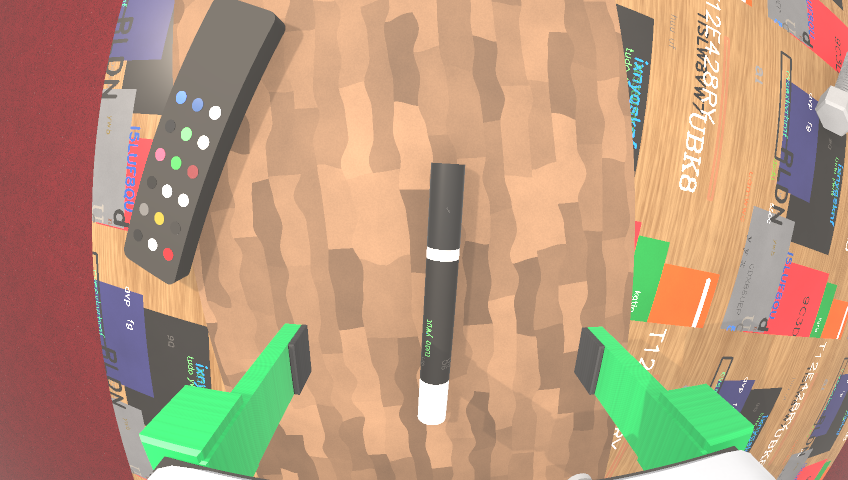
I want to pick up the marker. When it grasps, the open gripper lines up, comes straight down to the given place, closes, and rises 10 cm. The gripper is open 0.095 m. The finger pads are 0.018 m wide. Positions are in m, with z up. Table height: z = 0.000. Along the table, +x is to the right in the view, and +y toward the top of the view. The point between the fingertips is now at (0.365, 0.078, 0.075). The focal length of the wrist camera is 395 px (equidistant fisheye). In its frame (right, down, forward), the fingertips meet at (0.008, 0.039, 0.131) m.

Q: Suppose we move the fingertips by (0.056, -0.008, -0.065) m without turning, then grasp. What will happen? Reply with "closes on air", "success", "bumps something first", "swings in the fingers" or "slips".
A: bumps something first

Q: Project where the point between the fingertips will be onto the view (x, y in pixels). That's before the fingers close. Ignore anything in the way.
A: (545, 305)

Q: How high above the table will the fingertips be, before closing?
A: 0.010 m

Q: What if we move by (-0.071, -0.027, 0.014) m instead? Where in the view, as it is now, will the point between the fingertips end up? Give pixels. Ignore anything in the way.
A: (249, 427)

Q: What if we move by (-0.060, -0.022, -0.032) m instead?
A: (307, 361)

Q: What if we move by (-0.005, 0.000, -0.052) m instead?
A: (429, 302)
